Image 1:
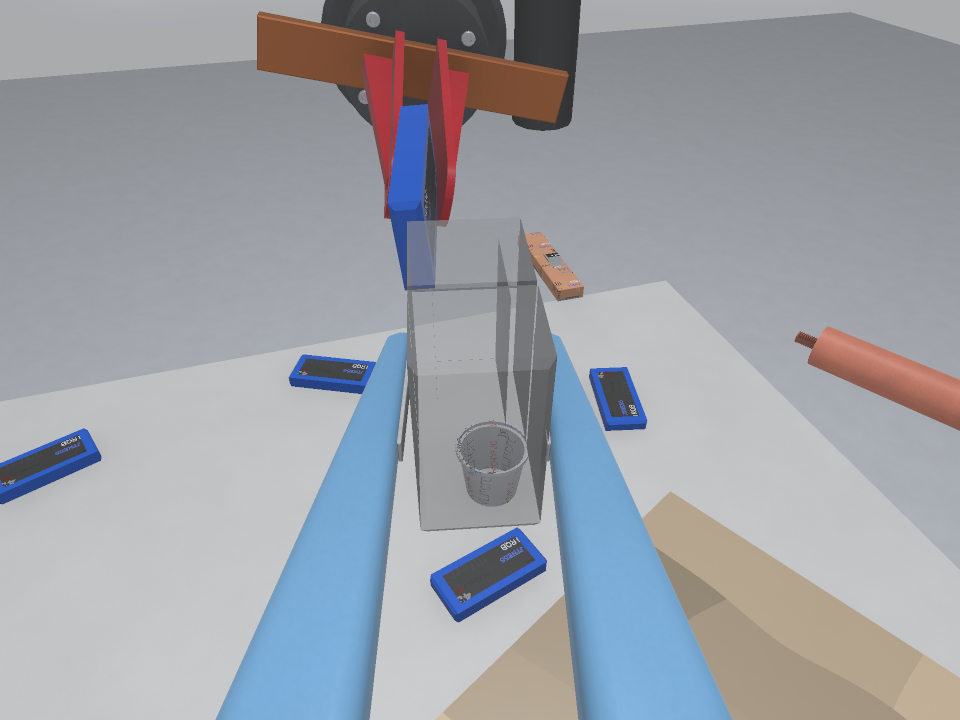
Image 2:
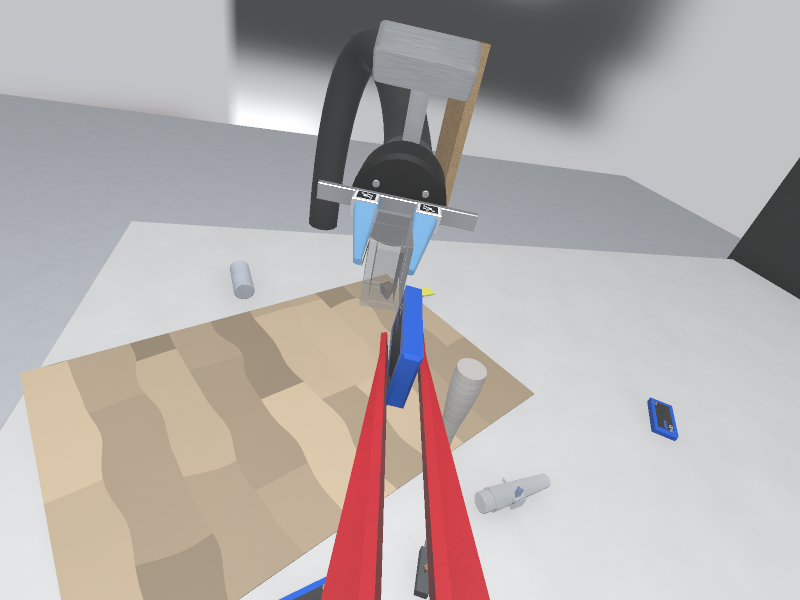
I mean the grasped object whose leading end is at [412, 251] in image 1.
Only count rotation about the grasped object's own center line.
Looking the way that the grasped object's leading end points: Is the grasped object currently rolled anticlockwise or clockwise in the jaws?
clockwise

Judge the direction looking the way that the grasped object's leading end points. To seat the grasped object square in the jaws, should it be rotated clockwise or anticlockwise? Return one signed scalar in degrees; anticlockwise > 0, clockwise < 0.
17

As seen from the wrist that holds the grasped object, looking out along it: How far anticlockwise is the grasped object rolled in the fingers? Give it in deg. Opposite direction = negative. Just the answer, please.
-17

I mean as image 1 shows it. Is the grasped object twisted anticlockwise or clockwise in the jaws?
anticlockwise

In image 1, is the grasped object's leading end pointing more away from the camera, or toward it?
toward
